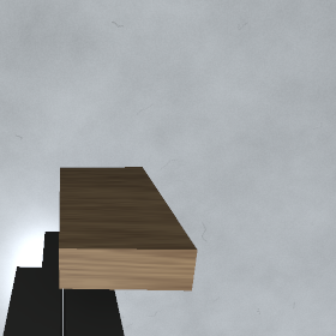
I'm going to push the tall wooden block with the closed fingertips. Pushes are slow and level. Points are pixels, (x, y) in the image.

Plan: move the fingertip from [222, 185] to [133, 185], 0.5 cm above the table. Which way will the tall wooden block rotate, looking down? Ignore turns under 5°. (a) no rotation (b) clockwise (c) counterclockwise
a
